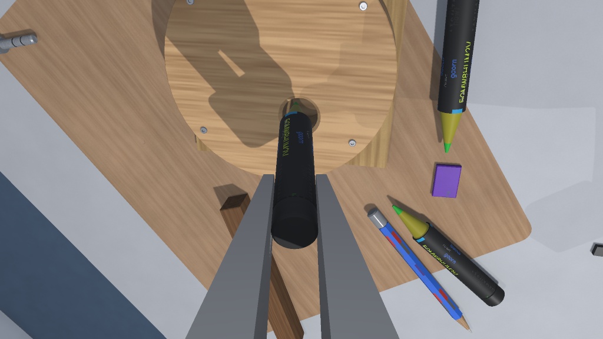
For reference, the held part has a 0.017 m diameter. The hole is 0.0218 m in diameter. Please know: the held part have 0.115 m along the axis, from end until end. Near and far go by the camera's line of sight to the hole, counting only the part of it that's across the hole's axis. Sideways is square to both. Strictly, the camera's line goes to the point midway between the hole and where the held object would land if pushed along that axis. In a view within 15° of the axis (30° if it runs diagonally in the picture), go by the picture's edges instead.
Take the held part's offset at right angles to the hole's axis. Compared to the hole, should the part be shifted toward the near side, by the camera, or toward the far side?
Toward the far side, 6.6 mm.
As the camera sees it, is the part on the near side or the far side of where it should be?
the near side
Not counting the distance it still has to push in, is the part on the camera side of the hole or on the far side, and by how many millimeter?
On the camera side, 6.6 mm.
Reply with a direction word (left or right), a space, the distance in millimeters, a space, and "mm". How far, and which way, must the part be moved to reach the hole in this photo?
right 5.7 mm
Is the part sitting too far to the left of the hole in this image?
Yes
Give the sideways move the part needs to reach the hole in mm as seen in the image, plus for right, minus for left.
+5.7 mm
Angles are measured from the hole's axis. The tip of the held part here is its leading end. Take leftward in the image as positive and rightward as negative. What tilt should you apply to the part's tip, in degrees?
-12°
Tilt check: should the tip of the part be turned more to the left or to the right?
right
